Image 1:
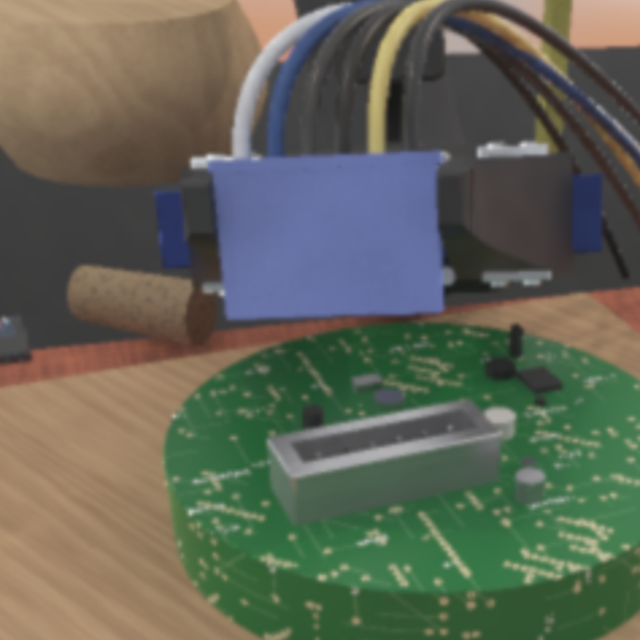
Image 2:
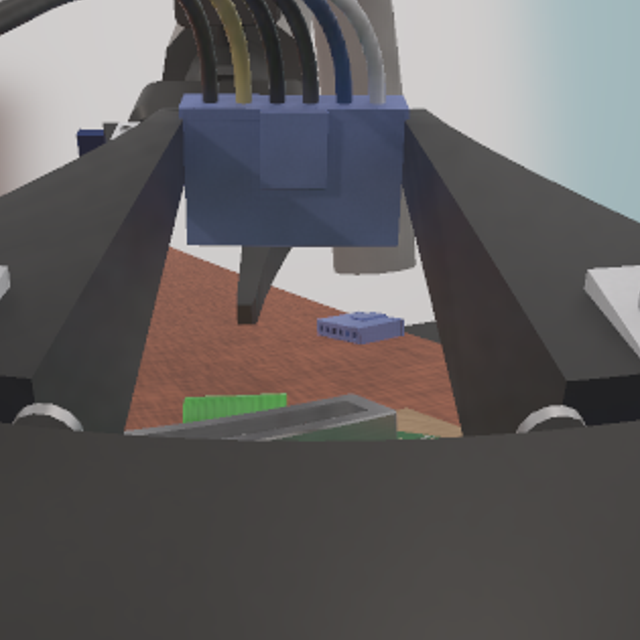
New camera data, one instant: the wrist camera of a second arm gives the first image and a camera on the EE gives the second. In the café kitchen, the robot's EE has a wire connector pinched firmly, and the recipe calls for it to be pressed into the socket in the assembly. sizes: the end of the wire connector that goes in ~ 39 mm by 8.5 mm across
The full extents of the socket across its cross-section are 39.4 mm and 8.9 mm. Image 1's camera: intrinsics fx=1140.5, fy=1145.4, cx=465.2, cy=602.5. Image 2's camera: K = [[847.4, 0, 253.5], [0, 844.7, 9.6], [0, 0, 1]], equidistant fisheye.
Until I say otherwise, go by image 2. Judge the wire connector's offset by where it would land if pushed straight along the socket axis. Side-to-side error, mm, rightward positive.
8 mm
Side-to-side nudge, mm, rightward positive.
-8 mm
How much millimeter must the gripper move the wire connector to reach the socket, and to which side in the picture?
8 mm to the left
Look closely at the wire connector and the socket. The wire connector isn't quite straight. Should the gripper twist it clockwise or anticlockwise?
anticlockwise
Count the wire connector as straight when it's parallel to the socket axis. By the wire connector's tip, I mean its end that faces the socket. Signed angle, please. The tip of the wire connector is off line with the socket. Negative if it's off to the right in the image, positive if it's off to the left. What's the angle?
3°
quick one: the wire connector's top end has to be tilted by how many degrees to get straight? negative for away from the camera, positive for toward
-21°
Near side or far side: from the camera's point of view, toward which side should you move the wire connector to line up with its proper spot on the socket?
Near side
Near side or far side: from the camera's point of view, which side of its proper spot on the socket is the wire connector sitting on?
Far side
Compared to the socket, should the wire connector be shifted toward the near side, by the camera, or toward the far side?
Toward the near side, 13 mm.
